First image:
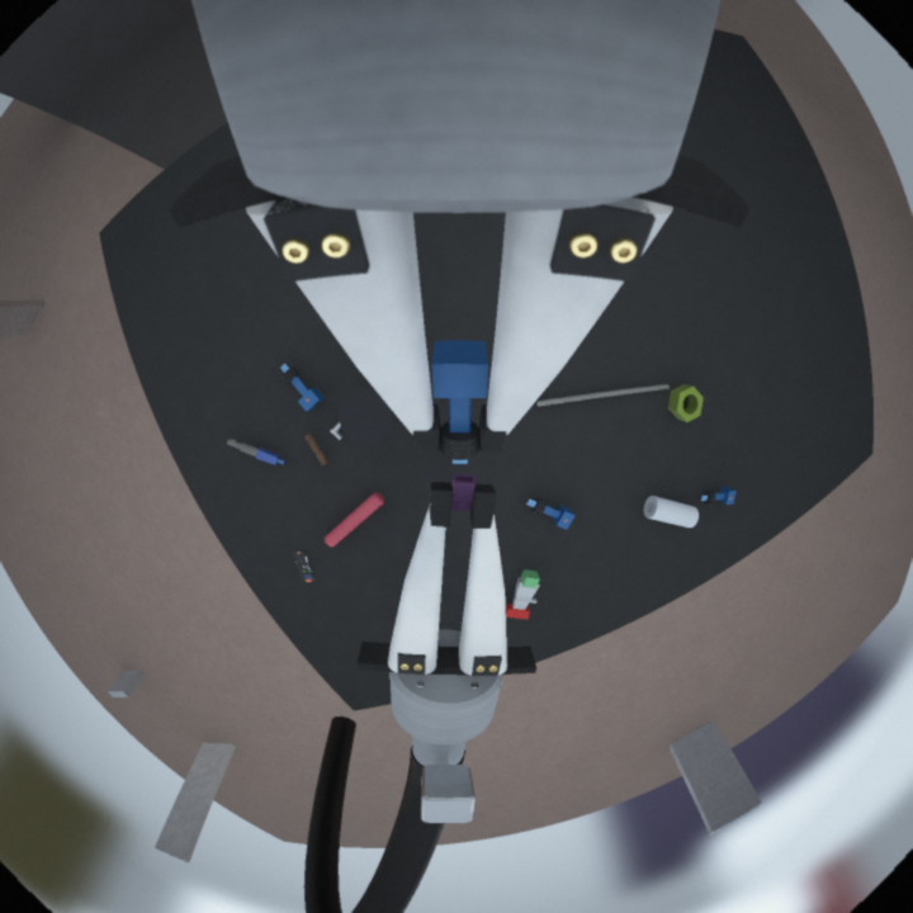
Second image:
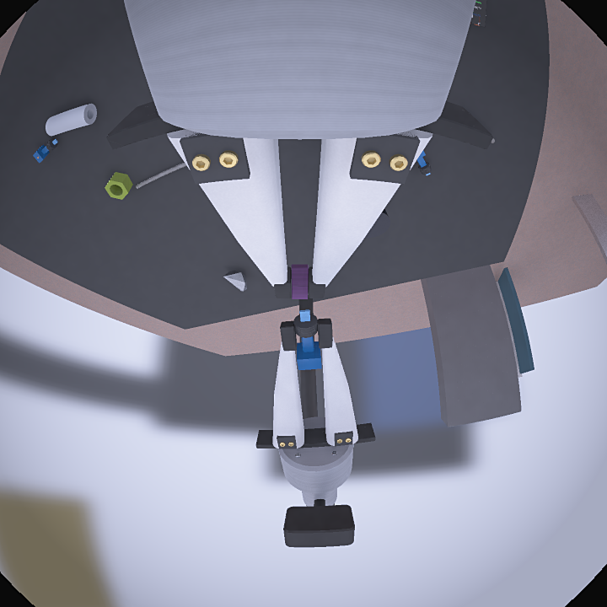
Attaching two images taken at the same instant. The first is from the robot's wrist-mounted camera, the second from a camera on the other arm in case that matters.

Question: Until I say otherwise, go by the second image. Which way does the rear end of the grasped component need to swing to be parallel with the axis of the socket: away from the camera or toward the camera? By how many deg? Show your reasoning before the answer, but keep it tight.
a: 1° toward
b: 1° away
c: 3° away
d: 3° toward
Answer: Leading end at (304, 310)
50 mm back along its center line: (309, 355)
If it were straight, that would be at (303, 357)
The difference has a component of 2.0 px away from the camera
At about 0.87 px/mm, that's 2.0 / 0.87 = 2.3 mm
Its rear end leans asin(2.3 / 50) = 3° that way, so its leading end points toward the camera
So: d
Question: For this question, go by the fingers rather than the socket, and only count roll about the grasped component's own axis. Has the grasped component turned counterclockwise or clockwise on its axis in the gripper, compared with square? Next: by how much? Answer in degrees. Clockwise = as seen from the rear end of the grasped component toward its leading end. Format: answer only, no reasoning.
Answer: 0°
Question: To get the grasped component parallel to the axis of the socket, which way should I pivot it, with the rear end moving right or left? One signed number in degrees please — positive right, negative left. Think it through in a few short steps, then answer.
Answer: Leading end at (304, 310)
50 mm back along its center line: (309, 355)
If it were straight, that would be at (303, 357)
The difference has a component of 5.2 px right
At about 1.17 px/mm, that's 5.2 / 1.17 = 4.4 mm
Its rear end leans asin(4.4 / 50) = 5° that way, so its leading end points left
So: -5
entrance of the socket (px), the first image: (464, 478)
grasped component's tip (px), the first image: (459, 462)
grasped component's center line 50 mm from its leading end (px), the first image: (460, 369)
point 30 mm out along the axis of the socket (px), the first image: (471, 434)
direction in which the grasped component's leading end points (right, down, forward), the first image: [0.01, 0.72, 0.70]
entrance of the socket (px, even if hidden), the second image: (299, 296)
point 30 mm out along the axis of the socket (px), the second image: (299, 329)
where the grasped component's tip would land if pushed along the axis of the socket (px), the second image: (304, 297)
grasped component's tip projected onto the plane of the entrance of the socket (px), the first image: (457, 478)
